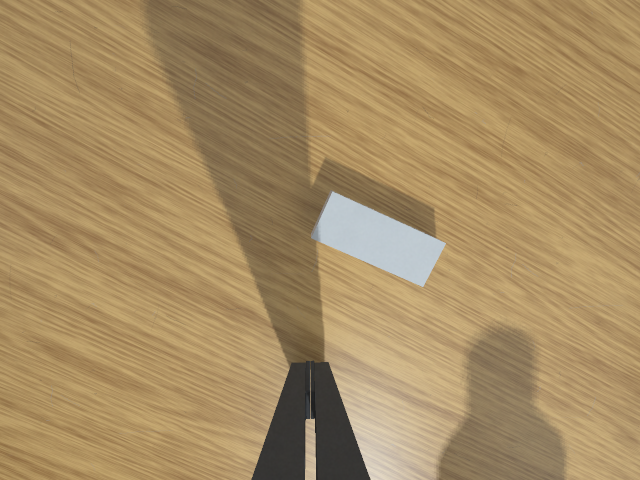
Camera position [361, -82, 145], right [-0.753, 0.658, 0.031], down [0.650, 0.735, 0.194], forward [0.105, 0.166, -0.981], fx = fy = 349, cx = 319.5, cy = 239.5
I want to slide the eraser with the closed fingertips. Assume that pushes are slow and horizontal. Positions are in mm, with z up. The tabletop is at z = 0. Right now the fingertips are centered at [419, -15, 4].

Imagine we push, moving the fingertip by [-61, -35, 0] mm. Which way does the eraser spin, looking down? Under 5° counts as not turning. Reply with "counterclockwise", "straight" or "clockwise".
clockwise

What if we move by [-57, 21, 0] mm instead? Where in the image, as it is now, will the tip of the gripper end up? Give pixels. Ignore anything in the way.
[439, 326]

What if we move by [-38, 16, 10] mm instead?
[405, 356]
